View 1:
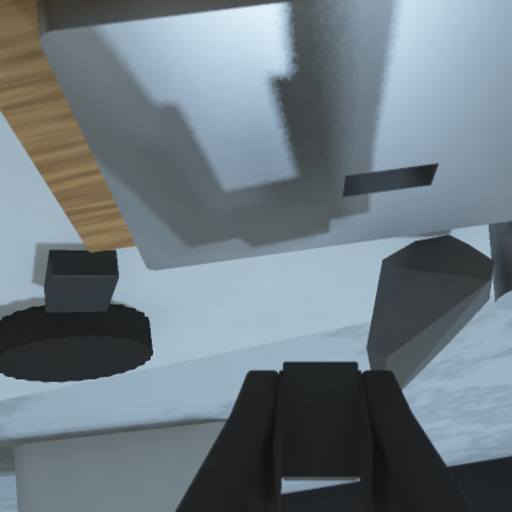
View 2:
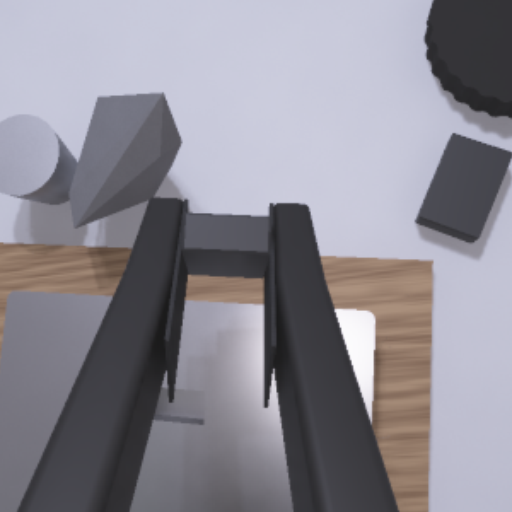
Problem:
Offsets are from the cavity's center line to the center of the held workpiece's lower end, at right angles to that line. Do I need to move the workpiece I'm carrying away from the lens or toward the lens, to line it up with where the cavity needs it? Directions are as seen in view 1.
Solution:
I need to move it toward the lens.
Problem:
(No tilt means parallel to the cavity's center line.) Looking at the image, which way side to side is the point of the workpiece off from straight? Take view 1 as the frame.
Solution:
Right
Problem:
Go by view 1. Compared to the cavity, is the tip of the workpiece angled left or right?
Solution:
Right.
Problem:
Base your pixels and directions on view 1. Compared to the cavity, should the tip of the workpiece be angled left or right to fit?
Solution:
Left.
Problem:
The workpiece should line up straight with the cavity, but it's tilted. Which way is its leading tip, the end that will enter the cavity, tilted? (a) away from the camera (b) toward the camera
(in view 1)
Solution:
b
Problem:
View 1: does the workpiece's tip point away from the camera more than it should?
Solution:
no
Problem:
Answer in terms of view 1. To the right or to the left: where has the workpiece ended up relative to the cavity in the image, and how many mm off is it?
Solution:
To the left, 22 mm
